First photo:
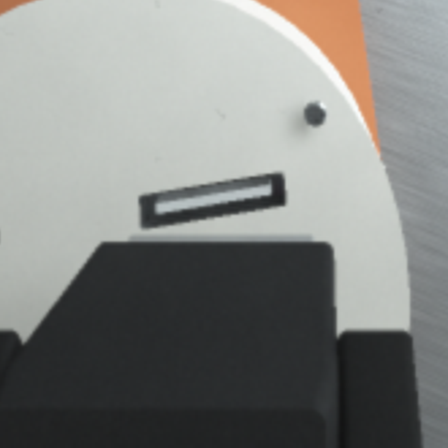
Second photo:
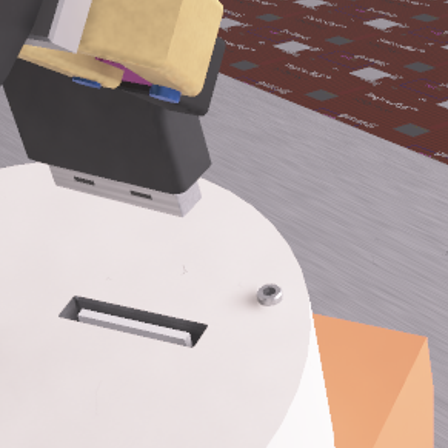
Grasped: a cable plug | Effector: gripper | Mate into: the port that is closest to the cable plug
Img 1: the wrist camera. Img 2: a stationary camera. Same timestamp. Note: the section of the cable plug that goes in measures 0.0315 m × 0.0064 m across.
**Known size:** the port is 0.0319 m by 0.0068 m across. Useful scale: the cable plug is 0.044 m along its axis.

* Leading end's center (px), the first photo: (221, 255)
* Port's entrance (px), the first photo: (213, 200)
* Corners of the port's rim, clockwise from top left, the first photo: (138, 195), (283, 171), (287, 205), (140, 230)
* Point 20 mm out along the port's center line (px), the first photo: (199, 239)
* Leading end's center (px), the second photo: (126, 191)
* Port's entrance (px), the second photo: (131, 320)
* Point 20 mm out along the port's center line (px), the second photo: (111, 242)
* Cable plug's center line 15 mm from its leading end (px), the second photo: (106, 126)
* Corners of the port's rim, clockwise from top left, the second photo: (74, 295), (209, 324), (193, 348), (57, 316)
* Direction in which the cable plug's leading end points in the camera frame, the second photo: [0.22, 0.86, 0.46]
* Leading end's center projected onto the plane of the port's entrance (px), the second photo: (158, 321)
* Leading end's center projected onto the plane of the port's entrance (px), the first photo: (238, 189)
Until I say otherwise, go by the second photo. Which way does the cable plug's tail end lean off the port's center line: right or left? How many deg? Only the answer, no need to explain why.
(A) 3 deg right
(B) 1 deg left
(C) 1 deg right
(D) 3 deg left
D
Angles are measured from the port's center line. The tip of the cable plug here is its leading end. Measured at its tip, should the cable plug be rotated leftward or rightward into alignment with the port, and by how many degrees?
Leftward, 3°
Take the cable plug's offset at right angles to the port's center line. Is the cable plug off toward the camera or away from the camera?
toward the camera
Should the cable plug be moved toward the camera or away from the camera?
away from the camera
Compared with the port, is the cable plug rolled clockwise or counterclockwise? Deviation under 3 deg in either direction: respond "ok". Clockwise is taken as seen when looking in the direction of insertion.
Clockwise
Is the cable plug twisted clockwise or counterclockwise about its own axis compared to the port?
Clockwise
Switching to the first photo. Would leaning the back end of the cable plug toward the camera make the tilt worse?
No
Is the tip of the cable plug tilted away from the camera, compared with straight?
No
